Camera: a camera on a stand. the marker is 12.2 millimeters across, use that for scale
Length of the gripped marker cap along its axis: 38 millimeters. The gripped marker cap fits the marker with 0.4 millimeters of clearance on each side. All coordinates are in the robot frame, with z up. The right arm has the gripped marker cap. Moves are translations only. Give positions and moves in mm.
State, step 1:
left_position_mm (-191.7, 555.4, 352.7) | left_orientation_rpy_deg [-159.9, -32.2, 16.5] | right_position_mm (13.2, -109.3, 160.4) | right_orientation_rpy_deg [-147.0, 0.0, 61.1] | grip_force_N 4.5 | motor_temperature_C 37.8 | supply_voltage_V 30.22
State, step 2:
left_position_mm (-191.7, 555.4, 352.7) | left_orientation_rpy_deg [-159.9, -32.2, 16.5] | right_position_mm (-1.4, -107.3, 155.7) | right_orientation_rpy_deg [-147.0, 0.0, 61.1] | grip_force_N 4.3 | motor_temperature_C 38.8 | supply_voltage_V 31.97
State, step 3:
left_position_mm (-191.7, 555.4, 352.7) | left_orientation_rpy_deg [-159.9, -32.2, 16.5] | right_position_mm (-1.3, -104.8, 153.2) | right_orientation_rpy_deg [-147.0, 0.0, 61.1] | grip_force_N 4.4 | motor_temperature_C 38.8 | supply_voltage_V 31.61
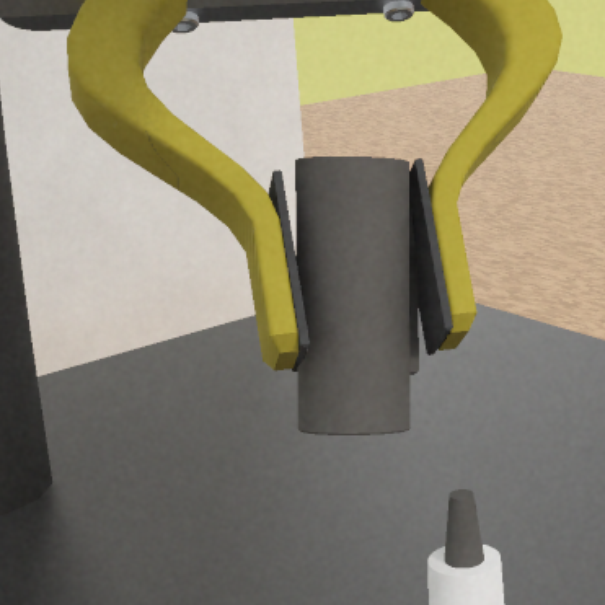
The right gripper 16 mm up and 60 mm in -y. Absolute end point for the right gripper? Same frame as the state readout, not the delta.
(-1.3, -164.8, 169.2)

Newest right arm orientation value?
[-147.0, 0.0, 61.1]
